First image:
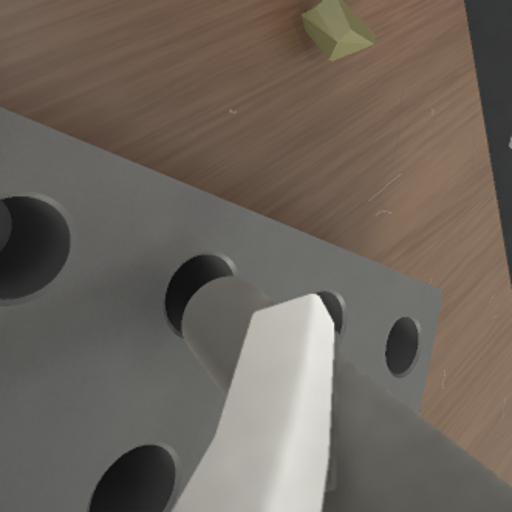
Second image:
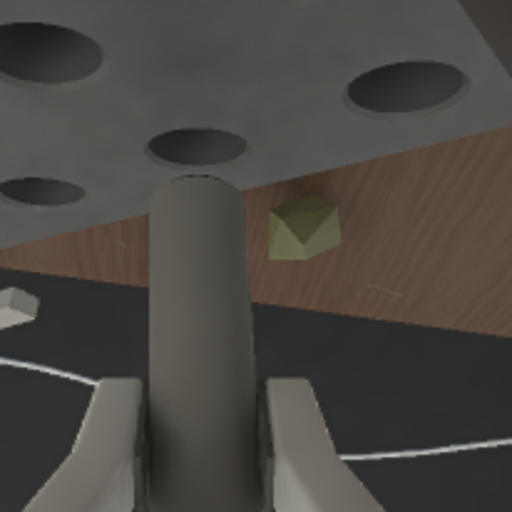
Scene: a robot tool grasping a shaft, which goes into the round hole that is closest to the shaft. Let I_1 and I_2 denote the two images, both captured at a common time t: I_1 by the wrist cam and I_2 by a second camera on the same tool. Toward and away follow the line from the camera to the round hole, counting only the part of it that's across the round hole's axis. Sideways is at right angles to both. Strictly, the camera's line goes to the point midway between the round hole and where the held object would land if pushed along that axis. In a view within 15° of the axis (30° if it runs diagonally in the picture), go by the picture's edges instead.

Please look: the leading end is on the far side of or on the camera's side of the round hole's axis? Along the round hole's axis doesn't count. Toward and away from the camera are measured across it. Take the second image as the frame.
camera's side
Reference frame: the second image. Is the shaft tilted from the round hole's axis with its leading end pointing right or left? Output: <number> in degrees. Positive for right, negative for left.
-1.5
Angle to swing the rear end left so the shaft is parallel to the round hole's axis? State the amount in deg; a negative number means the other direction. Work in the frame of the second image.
1.5
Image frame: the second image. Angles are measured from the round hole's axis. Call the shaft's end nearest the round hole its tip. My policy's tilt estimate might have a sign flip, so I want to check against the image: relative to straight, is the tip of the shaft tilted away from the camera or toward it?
The tip is tilted away from the camera.
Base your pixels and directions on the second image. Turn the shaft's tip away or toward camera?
toward
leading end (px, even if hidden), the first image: (220, 314)
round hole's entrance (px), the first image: (204, 295)
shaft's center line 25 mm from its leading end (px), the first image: (261, 356)
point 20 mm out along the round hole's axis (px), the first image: (248, 309)
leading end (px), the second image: (196, 197)
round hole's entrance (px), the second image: (197, 151)
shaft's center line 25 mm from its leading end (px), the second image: (199, 299)
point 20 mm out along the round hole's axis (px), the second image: (197, 237)
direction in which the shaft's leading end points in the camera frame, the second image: [-0.03, -0.90, 0.44]
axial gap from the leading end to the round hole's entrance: 12.3 mm
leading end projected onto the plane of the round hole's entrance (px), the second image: (197, 144)
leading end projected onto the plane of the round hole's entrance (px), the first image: (194, 305)
